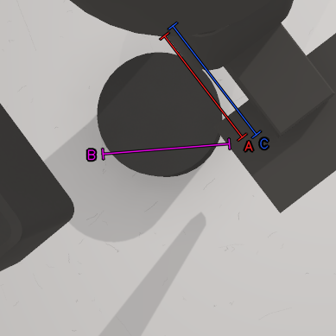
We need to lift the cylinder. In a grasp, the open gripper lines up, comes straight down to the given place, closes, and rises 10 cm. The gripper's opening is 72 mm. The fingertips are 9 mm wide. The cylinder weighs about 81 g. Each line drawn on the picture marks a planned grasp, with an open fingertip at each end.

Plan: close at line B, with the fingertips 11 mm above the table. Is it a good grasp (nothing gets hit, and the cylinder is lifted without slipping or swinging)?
Yes
